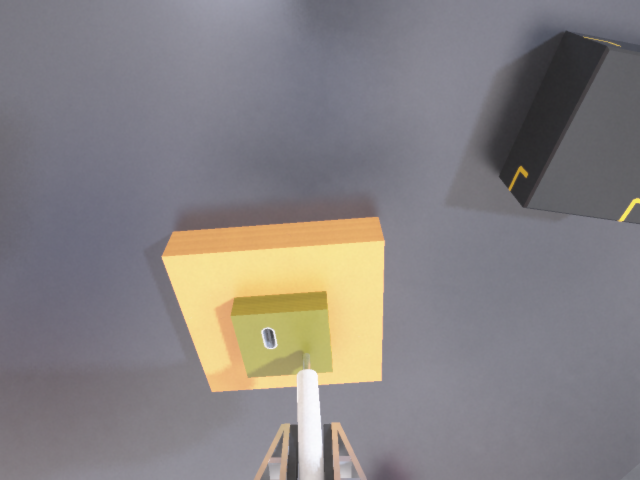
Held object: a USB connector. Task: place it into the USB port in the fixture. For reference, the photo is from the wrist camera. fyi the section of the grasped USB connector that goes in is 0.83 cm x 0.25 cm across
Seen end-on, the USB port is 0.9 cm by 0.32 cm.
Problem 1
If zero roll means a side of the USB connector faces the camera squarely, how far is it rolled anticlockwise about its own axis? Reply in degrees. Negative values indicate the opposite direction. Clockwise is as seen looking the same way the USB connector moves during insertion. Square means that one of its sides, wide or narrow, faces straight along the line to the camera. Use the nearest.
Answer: 0

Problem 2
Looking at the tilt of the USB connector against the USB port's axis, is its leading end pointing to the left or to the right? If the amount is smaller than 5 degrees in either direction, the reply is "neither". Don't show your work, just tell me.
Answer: neither

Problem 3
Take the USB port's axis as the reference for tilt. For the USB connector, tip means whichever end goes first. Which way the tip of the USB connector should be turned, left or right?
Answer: It should be turned to the right.

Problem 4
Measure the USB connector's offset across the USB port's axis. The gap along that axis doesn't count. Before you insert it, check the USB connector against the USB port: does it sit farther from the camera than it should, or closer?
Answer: Farther
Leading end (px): (306, 360)
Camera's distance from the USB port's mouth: 13.9 cm
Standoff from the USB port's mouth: 2.3 mm
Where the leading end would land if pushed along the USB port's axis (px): (306, 355)
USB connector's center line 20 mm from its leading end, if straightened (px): (305, 416)
